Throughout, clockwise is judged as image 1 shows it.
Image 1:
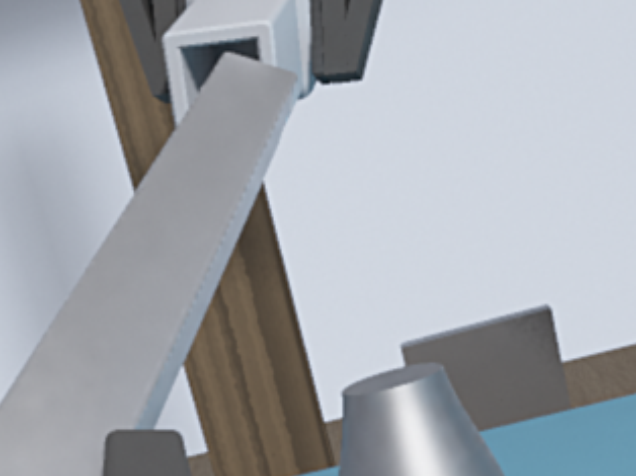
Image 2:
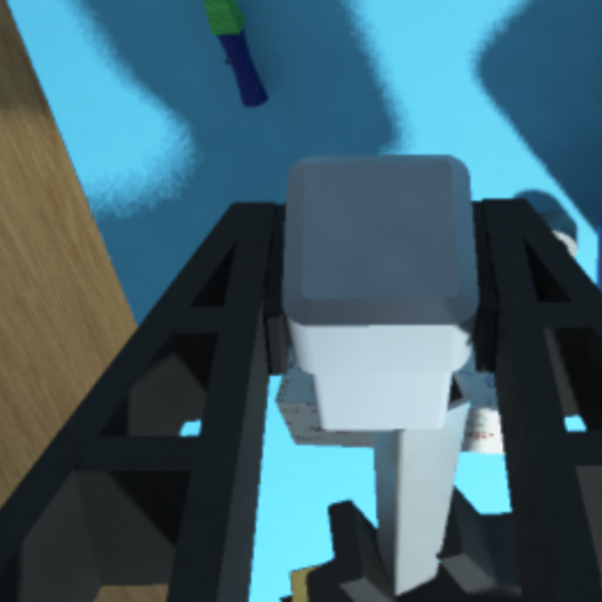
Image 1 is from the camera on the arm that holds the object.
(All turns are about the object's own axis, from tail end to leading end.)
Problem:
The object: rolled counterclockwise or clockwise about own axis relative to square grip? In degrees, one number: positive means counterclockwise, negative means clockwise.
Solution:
-13
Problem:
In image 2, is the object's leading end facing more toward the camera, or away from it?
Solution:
toward
